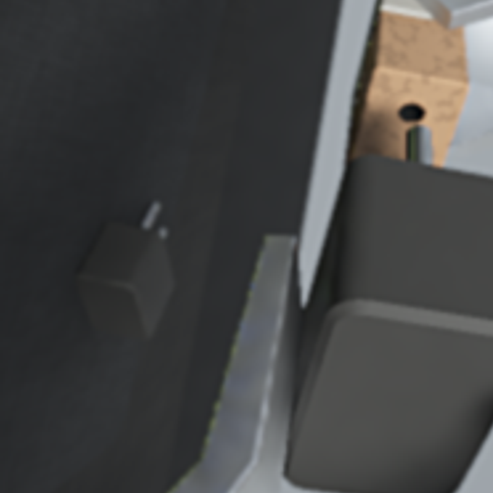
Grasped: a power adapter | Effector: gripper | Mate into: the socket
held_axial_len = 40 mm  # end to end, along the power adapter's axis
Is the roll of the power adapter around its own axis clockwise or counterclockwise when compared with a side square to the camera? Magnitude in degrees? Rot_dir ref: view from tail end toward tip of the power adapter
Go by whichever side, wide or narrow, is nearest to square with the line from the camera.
12.5° clockwise

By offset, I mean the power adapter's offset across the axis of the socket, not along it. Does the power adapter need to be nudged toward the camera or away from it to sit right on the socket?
Away from it

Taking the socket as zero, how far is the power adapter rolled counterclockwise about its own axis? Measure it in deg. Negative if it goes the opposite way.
-0.9

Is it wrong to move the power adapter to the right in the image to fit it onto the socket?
Yes

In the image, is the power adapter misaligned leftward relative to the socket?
No

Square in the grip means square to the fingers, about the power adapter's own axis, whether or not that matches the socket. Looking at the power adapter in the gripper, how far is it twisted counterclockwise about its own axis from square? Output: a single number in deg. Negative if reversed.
-12.7

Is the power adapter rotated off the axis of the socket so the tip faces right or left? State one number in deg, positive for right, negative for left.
0.0
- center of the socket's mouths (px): [400, 150]
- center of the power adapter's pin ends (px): [405, 172]
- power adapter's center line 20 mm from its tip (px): [402, 277]
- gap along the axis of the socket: 11.2 mm
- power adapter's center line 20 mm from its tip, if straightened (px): [402, 277]
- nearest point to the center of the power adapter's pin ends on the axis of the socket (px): [398, 198]
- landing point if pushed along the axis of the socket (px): [406, 125]
